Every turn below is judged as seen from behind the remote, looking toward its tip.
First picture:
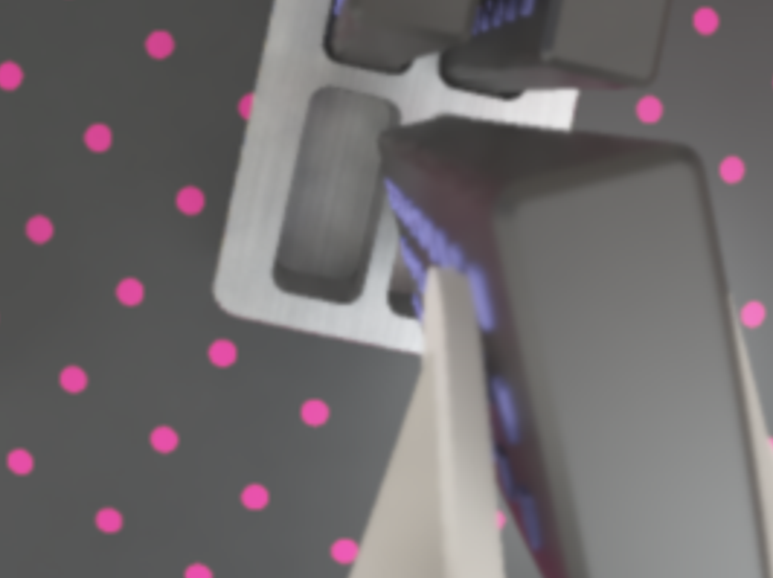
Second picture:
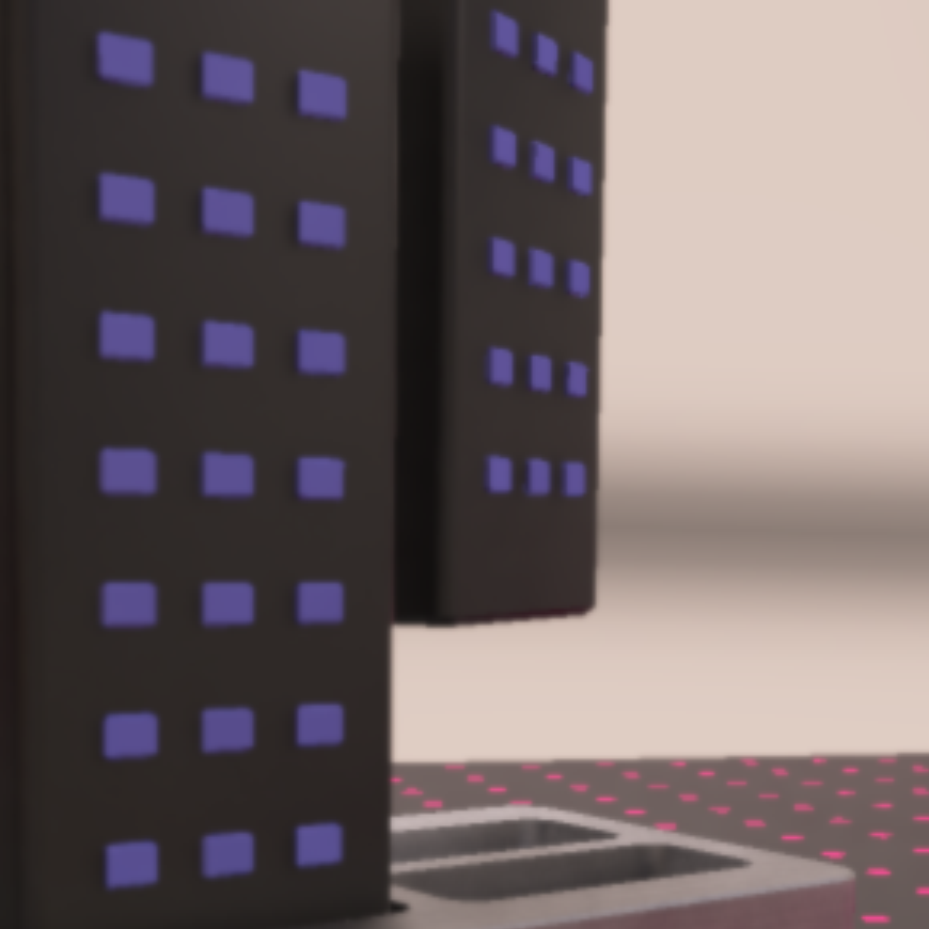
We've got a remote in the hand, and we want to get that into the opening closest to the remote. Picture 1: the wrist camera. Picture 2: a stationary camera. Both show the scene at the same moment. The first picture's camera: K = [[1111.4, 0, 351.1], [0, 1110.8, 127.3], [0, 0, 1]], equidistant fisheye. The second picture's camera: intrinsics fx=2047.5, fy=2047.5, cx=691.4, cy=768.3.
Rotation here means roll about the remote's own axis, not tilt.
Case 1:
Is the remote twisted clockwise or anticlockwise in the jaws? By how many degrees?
13° anticlockwise
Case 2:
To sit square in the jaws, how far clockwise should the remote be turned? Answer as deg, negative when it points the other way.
13
